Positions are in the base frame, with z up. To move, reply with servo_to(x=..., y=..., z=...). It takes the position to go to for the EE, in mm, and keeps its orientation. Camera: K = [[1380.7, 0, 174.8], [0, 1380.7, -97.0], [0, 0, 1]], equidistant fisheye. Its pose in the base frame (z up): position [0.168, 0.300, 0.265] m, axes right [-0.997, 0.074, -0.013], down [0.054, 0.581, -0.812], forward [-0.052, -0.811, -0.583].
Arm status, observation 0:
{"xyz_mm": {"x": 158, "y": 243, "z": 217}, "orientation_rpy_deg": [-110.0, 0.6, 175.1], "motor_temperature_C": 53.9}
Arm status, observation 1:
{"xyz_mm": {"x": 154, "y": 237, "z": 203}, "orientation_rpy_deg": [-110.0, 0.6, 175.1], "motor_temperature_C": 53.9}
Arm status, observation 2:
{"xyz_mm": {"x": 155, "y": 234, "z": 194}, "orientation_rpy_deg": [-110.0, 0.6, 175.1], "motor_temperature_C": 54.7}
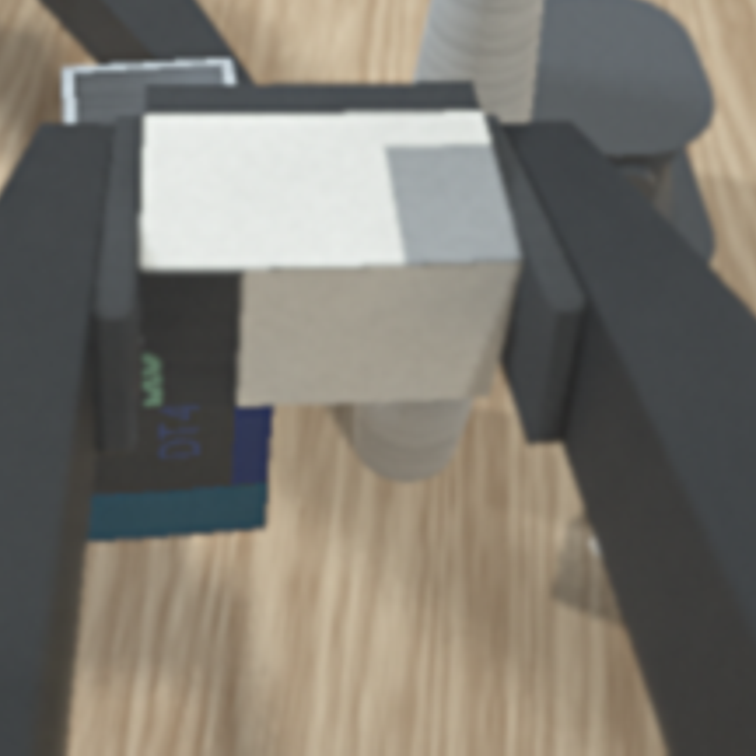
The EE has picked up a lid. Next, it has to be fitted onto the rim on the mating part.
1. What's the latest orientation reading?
[-110.0, 0.6, 175.1]
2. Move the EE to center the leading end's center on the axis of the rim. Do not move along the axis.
servo_to(x=163, y=192, z=190)
